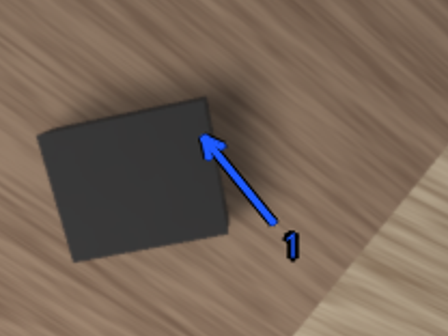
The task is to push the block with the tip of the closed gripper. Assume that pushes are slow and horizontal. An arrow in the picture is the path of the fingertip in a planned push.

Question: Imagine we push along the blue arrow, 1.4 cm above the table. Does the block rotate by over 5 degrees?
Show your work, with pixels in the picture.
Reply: The push goes from [272, 222] to [204, 138].
In the picture, it goes mostly up.
The center of mass is at [139, 180].
The push's line passes right of the center of mass.
Pushing up, right of the center of mass, turns it counterclockwise.
Answer: Yes.
